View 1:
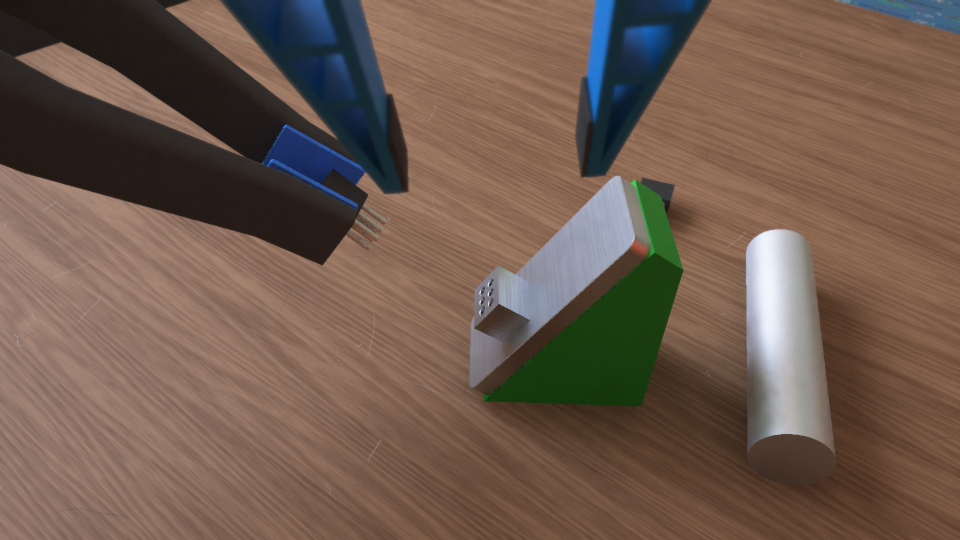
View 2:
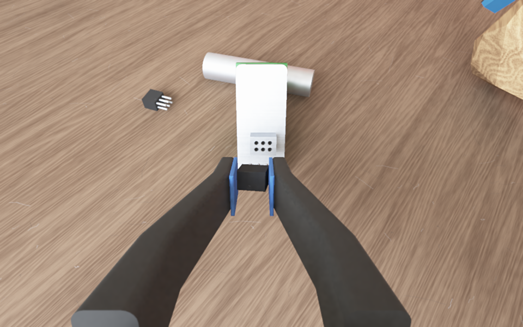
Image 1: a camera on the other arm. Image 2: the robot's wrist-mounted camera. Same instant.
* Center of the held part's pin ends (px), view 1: (377, 235)
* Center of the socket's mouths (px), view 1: (486, 296)
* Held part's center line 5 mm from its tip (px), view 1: (365, 226)
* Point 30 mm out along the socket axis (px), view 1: (414, 258)
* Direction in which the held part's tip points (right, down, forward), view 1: [0.77, 0.58, 0.28]
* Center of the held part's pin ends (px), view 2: (258, 168)
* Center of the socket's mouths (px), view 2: (263, 146)
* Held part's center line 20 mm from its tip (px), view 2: (252, 178)
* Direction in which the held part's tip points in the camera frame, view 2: [0.17, -0.28, 0.95]
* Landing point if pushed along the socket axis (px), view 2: (259, 147)
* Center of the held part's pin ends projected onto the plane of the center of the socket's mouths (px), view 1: (485, 291)
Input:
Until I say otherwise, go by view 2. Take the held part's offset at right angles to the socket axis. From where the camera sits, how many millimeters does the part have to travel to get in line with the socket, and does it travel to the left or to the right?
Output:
3.1 mm, to the right
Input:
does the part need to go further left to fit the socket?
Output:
no
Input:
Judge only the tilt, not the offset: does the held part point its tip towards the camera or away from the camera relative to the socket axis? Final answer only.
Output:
Away
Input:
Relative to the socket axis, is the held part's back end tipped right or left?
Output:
Left
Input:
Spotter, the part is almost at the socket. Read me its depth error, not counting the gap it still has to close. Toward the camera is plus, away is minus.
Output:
-0.8 mm
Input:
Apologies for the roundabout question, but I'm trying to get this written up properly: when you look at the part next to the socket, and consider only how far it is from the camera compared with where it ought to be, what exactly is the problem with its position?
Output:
It's too far from the camera
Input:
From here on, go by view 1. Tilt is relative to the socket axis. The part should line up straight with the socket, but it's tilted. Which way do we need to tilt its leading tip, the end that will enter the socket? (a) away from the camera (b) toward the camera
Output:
a
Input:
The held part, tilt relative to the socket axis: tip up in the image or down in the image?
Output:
Down
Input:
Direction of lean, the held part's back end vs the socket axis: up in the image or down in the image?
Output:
Up
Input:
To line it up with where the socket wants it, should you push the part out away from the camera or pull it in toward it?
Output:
Pull in
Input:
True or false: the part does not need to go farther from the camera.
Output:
True
